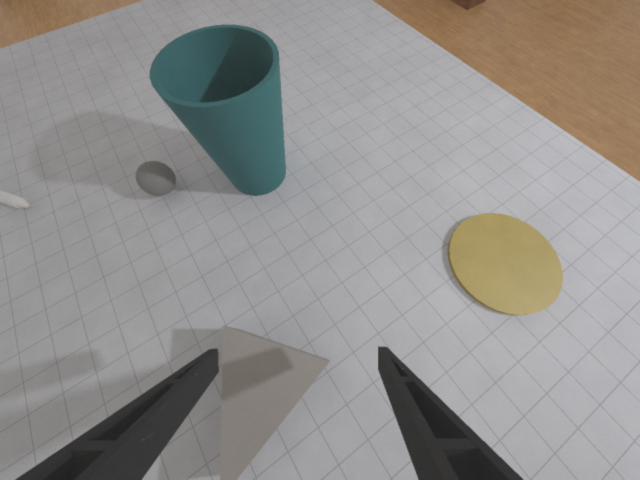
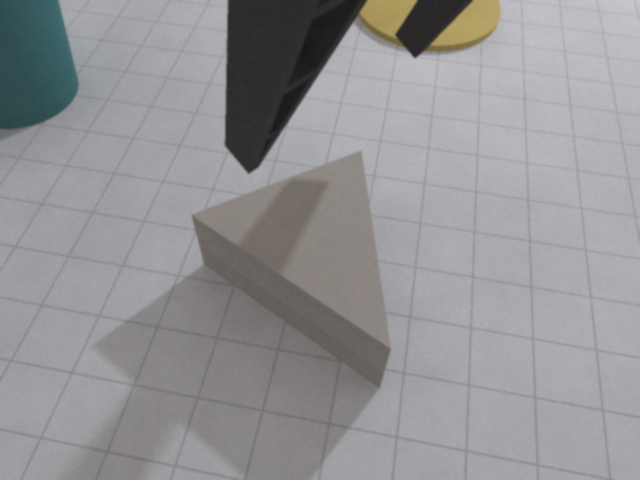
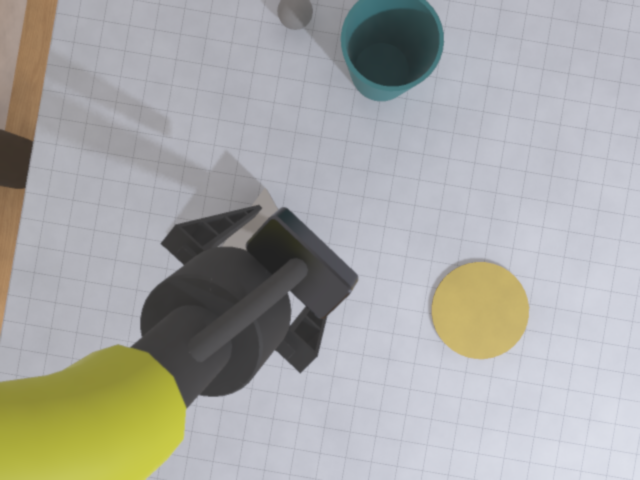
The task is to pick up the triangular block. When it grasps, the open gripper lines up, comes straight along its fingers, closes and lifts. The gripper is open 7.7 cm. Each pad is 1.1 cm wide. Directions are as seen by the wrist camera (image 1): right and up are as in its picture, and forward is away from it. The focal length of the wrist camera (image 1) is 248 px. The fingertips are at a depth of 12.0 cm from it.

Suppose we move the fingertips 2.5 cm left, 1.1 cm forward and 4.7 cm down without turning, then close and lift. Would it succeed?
No

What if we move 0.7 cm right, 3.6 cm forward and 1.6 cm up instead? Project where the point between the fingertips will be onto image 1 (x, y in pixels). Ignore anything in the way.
[313, 305]

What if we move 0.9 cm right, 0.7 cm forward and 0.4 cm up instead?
[317, 344]

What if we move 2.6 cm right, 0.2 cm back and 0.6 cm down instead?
[352, 374]
